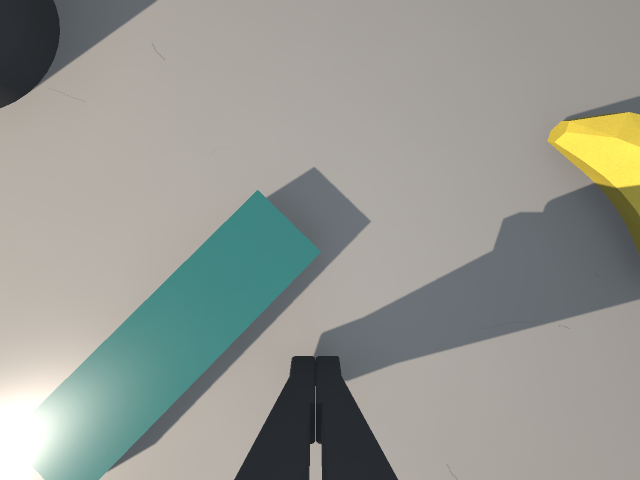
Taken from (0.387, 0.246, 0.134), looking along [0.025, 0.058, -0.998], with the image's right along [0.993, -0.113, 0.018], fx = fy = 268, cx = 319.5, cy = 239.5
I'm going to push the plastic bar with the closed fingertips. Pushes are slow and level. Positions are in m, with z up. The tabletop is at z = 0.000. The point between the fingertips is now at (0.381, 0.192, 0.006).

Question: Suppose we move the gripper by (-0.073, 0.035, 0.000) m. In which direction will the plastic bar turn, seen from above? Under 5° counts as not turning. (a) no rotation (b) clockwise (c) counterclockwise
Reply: c
